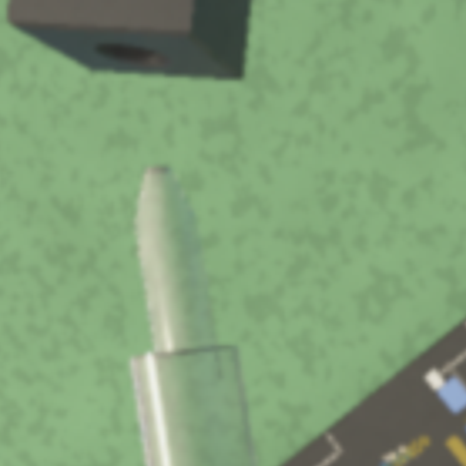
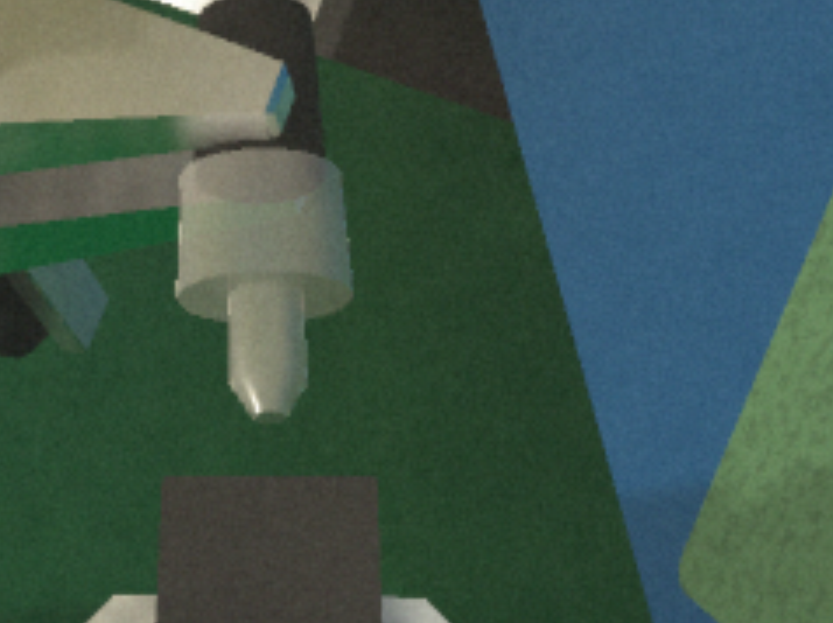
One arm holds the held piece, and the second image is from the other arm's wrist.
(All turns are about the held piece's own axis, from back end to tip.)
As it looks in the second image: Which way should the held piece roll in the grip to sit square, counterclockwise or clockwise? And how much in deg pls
Counterclockwise, 14°
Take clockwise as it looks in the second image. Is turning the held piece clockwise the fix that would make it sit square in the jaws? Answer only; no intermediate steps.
No
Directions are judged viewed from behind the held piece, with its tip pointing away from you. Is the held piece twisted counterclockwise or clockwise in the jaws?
Counterclockwise
